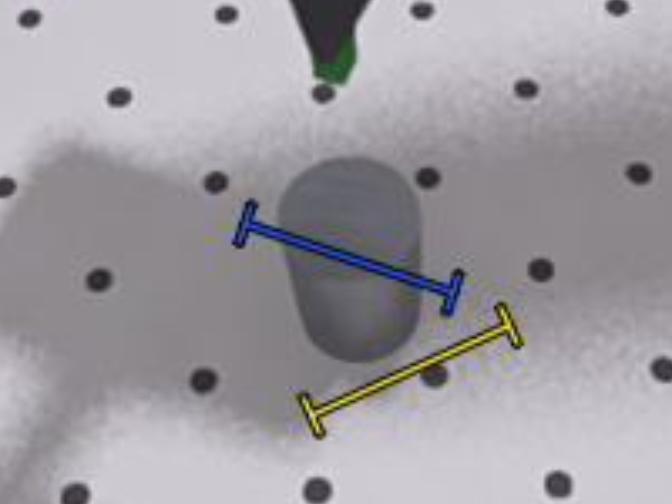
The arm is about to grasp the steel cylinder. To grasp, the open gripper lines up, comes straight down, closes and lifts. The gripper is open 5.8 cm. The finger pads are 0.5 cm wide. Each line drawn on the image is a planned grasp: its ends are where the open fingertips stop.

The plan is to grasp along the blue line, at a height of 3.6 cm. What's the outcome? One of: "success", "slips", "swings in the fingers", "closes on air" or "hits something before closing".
success
